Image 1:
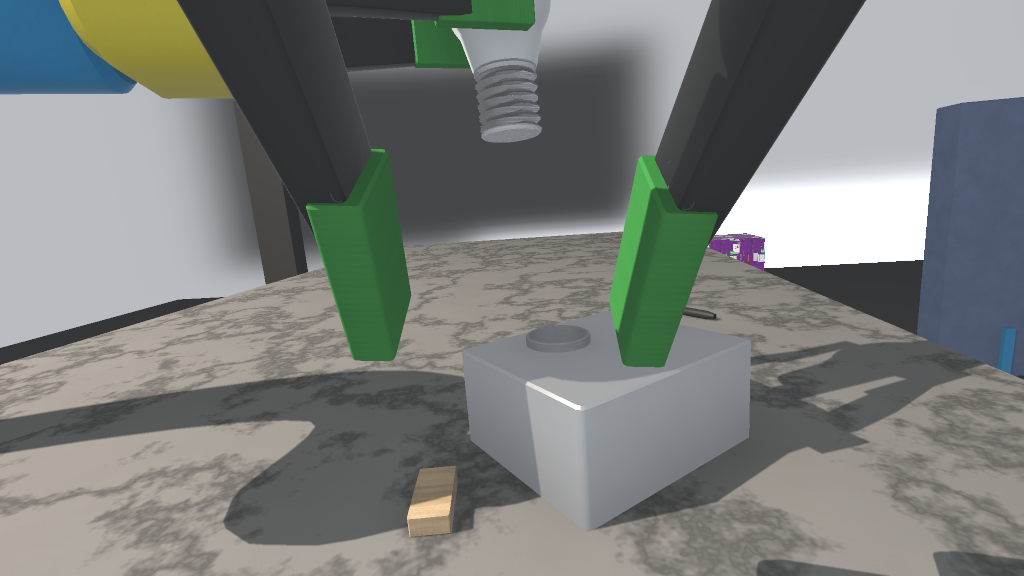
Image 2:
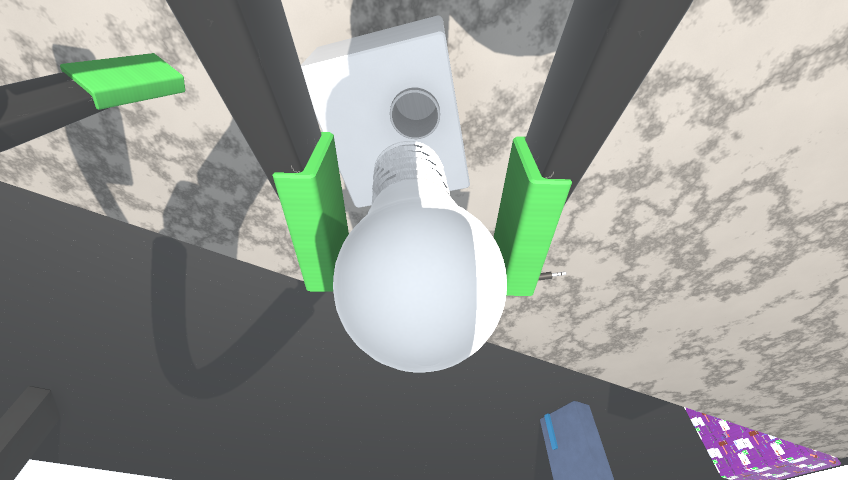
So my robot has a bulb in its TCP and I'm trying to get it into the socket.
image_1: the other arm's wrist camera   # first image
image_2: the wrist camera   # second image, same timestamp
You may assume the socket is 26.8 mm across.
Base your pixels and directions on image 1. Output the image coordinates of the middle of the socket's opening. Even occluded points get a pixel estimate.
(557, 333)
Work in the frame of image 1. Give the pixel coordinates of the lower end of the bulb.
(511, 135)
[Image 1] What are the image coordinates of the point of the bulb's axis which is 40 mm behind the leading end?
(501, 35)
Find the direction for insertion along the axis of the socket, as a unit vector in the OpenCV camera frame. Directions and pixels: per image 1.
[0.08, 0.98, 0.19]
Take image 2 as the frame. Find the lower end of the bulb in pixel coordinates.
(408, 171)
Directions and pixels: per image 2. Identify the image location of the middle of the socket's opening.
(414, 116)
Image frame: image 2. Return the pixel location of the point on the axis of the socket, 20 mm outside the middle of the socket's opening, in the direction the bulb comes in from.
(413, 130)
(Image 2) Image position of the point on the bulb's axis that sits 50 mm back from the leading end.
(419, 271)
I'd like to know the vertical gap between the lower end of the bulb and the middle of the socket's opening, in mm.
87.8 mm
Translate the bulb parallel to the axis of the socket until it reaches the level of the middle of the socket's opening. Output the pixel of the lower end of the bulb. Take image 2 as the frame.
(414, 88)
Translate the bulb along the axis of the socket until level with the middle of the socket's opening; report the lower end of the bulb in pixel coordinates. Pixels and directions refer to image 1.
(526, 339)
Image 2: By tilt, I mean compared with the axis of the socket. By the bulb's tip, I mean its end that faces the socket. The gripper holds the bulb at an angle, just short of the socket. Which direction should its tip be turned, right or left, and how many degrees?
Right, 6 degrees
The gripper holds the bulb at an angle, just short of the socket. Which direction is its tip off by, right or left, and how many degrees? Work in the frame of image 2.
Left, 6 degrees
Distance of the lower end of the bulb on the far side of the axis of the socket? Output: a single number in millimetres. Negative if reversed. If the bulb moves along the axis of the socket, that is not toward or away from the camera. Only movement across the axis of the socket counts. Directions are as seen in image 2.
-15.3
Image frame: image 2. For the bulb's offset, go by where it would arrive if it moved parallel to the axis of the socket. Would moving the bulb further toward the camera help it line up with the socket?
No
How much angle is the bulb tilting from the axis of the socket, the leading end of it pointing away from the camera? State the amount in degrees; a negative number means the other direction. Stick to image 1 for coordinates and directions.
-5
